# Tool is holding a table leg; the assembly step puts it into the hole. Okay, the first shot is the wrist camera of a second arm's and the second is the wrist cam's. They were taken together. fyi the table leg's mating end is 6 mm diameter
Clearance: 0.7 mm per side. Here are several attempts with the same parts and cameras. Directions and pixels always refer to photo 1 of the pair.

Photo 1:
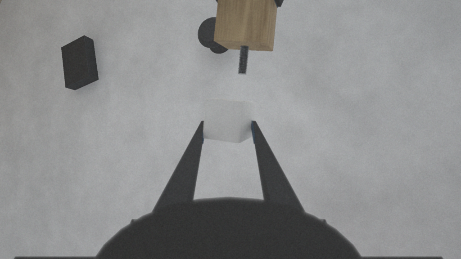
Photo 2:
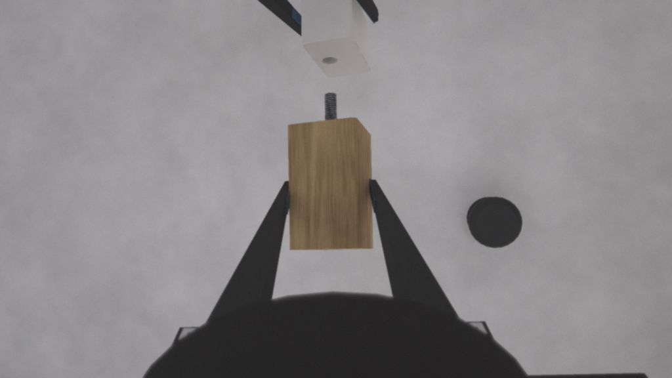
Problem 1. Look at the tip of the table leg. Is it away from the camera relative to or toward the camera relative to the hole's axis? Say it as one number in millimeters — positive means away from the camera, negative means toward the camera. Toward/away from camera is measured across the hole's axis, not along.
0.0

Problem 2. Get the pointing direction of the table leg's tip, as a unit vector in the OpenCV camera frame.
[-0.09, 0.99, 0.11]

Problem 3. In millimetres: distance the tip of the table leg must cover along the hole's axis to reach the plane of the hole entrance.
16.9 mm

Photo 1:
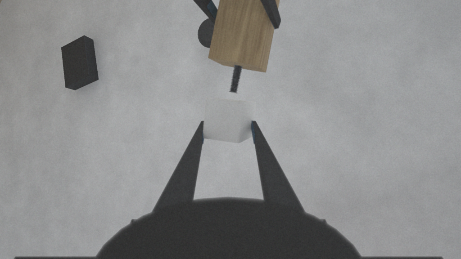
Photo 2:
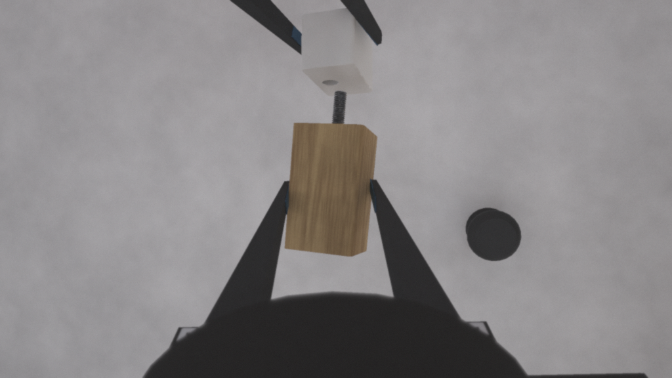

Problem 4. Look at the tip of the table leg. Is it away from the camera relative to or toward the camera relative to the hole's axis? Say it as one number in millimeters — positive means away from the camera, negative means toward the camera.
+1.7

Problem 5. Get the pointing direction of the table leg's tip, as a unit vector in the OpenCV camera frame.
[-0.19, 0.98, 0.10]

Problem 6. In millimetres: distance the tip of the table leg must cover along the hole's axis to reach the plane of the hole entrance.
4.8 mm

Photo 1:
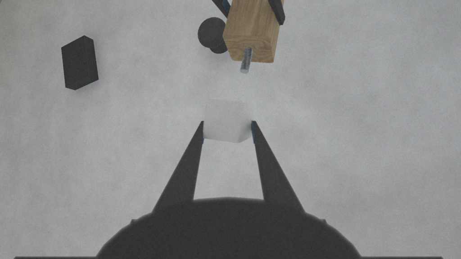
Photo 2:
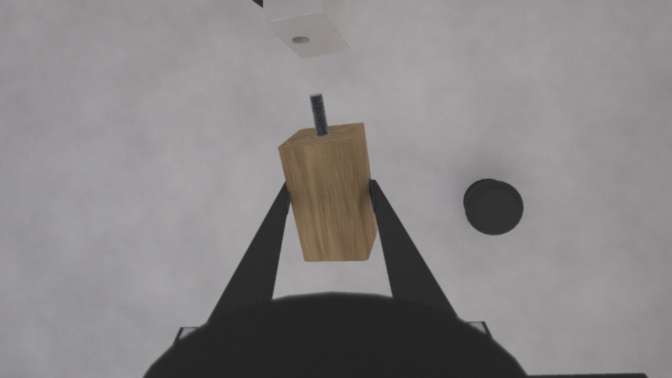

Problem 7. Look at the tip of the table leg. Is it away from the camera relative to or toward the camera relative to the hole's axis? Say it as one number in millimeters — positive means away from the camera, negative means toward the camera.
+10.7

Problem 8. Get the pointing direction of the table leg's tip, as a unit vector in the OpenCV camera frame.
[-0.21, 0.93, -0.30]

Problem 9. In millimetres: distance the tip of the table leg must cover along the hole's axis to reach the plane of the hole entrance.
19.5 mm
